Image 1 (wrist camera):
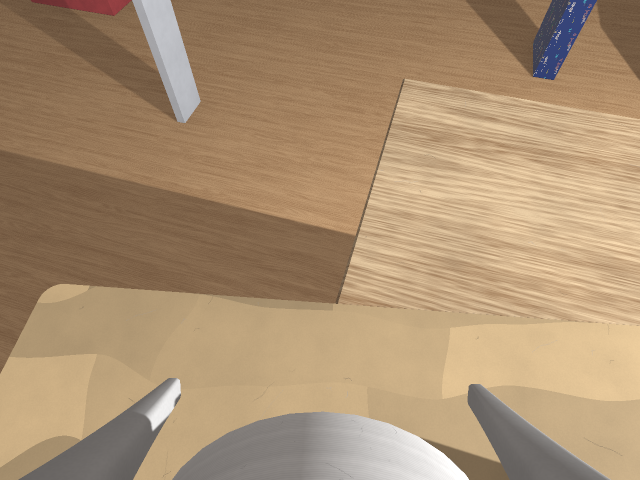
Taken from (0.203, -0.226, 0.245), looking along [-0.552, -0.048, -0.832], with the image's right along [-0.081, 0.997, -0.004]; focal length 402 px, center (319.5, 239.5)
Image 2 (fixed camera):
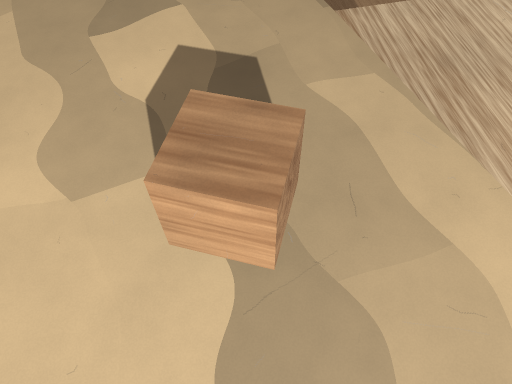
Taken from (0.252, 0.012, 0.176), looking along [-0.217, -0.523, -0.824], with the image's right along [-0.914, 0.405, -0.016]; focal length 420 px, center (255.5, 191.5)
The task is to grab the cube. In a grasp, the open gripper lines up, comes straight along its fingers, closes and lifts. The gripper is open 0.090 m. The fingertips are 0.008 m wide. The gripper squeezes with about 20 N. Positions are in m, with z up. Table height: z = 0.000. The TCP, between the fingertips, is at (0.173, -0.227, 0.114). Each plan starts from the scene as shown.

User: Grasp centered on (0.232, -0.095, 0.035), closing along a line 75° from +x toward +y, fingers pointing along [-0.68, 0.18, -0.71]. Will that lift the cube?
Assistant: Yes

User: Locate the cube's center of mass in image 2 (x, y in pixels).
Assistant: (233, 181)

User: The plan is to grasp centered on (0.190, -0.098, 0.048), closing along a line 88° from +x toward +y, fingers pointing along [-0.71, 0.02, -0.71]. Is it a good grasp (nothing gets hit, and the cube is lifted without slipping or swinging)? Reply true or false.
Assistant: false

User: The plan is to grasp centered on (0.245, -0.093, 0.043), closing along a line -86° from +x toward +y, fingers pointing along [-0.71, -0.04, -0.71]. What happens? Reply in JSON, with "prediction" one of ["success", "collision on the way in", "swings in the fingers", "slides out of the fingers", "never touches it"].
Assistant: {"prediction": "slides out of the fingers"}

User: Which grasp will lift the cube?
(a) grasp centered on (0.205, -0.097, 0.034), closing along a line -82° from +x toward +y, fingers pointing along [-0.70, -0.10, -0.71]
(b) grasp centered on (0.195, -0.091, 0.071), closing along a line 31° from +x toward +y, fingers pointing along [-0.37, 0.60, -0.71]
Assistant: (a)
